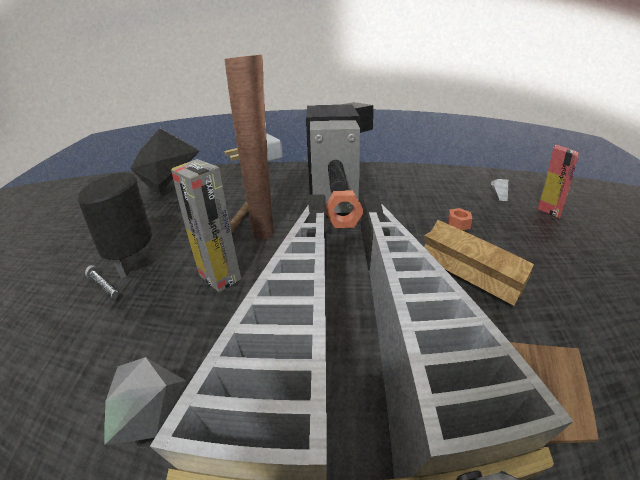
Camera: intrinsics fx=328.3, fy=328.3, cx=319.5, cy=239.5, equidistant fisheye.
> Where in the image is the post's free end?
x=339, y=189
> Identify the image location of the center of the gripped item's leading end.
x=343, y=206
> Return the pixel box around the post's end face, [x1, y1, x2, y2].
[330, 181, 347, 197]
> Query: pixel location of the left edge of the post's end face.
x=330, y=190
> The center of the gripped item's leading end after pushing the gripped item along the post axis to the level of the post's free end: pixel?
x=340, y=189
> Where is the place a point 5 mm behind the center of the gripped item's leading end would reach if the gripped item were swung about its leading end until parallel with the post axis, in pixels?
x=343, y=211
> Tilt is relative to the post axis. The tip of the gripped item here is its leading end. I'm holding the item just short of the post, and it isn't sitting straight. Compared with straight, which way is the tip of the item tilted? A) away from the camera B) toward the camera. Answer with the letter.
A
